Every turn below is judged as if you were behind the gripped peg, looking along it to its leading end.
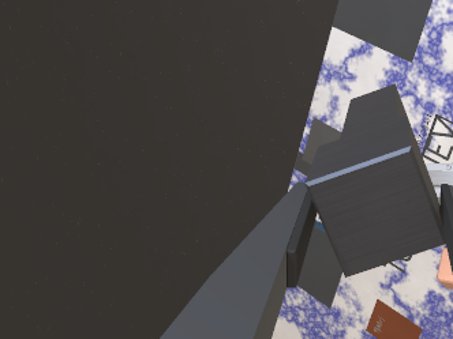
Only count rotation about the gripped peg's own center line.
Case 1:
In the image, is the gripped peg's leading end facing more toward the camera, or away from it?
away
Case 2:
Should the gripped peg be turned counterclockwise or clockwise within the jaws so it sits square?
clockwise
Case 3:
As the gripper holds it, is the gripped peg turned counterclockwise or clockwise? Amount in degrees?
counterclockwise, 22°
